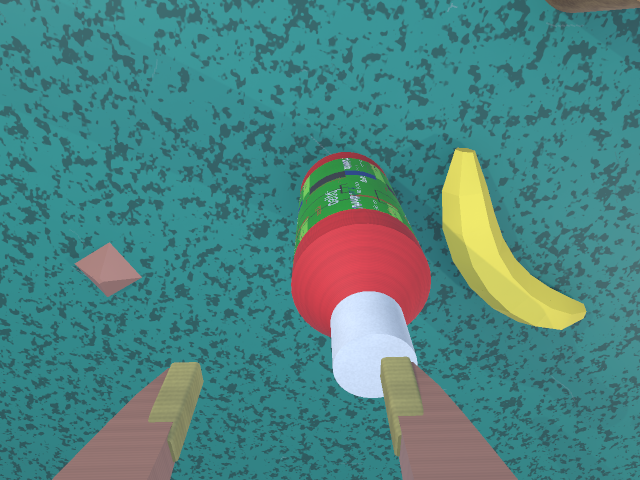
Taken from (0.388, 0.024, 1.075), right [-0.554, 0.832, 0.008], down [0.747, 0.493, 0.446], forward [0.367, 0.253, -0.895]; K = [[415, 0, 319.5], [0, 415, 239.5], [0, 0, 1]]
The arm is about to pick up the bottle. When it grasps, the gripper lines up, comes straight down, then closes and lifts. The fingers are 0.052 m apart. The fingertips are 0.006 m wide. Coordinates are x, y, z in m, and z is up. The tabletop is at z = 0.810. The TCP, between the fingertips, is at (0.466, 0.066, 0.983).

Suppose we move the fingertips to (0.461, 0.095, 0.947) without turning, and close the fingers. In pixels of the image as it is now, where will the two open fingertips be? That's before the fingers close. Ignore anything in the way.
(299, 326) and (435, 323)

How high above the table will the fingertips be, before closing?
0.137 m

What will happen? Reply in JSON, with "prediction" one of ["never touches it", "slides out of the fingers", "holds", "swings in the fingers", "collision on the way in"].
{"prediction": "holds"}
